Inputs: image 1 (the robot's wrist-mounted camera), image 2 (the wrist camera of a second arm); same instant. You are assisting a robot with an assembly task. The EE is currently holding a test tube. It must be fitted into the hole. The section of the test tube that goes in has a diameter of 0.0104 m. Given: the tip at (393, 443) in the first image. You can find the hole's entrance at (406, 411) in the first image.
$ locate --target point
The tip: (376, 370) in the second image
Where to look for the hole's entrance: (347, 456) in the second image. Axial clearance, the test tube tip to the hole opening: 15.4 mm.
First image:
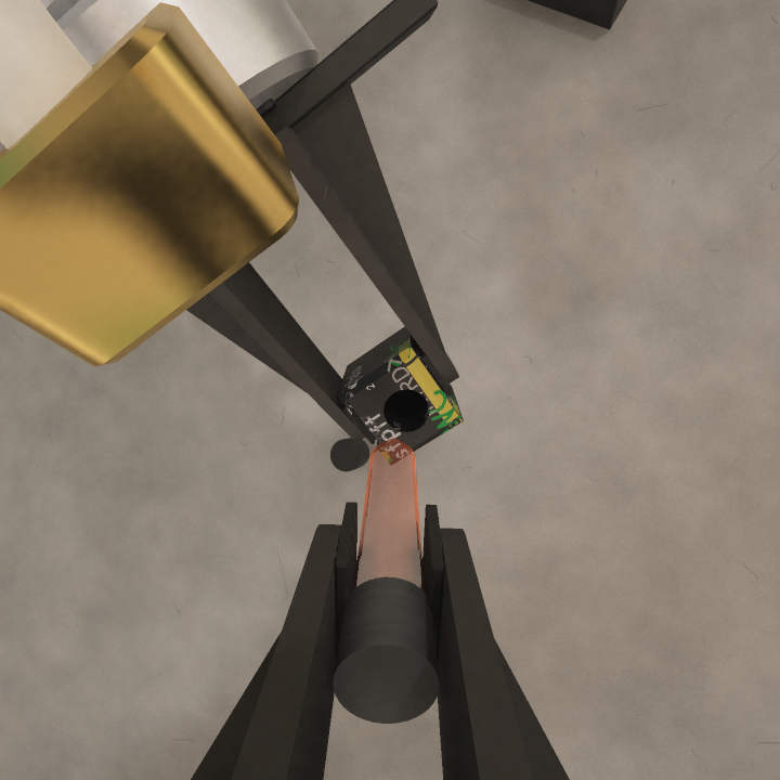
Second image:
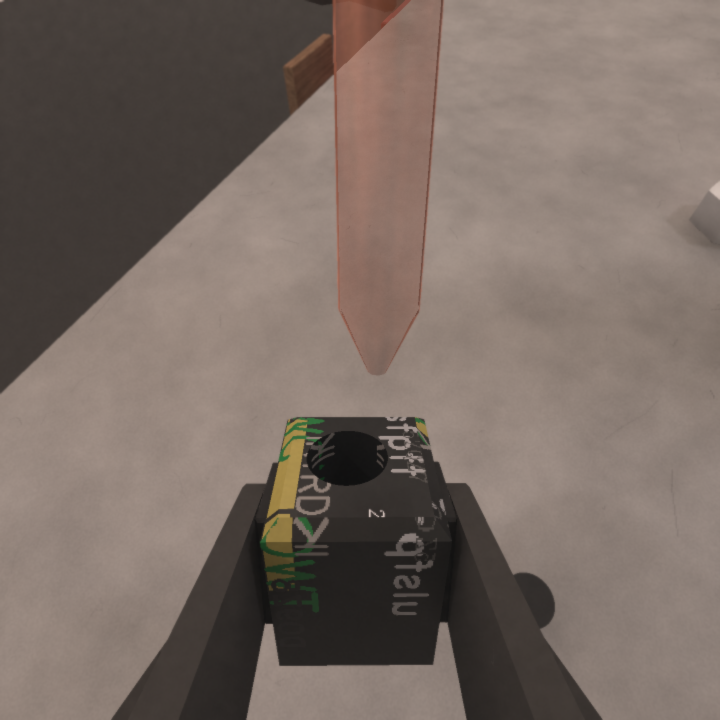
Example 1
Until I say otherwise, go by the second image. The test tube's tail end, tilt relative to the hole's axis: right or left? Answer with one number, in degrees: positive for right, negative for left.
0
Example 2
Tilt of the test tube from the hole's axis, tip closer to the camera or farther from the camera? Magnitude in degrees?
0 deg
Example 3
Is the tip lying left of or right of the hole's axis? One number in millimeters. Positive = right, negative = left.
4.3
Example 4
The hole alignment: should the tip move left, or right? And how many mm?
left, 4.3 mm
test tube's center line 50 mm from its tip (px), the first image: (388, 590)
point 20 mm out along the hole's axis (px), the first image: (408, 442)
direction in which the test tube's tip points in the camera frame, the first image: [0.02, -0.33, 0.94]
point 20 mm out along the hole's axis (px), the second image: (345, 340)
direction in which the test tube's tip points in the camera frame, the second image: [-0.01, 0.87, 0.48]
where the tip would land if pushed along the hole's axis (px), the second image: (374, 456)
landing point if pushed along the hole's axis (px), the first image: (393, 418)
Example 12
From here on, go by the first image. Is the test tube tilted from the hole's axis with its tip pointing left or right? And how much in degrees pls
0 deg
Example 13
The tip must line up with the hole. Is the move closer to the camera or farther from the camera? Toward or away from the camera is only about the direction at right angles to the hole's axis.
closer
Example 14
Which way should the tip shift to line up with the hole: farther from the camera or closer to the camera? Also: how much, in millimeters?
closer, 2.3 mm
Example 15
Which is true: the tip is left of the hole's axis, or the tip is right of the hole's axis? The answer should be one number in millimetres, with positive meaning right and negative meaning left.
-3.6
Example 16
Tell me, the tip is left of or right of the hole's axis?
left
